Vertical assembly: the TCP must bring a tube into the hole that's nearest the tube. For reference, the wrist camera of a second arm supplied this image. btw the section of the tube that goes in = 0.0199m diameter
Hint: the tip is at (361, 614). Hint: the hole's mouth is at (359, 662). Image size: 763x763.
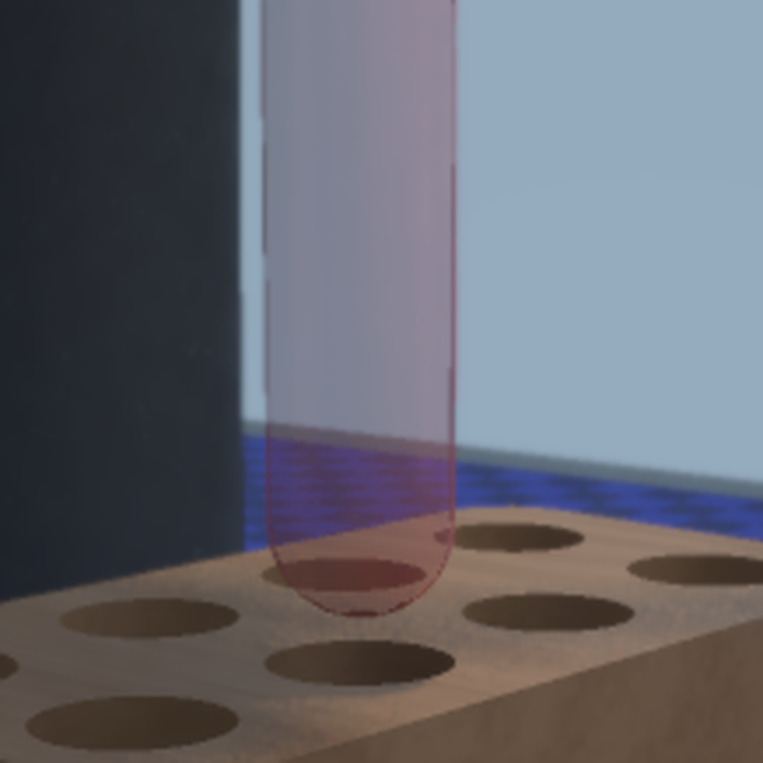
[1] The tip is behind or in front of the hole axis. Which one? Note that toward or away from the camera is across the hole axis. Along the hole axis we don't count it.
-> in front

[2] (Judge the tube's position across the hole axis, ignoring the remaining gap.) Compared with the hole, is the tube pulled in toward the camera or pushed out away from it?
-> Pulled in

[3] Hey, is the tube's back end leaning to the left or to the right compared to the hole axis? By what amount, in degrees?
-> 0°

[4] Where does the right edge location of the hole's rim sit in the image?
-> (455, 661)

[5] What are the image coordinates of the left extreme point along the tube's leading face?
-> (343, 614)

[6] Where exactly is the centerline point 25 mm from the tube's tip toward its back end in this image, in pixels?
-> (360, 381)

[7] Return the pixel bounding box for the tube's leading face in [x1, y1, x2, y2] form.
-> [343, 610, 380, 618]

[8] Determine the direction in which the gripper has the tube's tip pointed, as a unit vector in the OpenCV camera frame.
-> [-0.02, 0.97, 0.23]

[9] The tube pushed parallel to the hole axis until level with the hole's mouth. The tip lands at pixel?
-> (362, 675)

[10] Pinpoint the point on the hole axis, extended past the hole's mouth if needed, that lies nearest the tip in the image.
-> (359, 602)
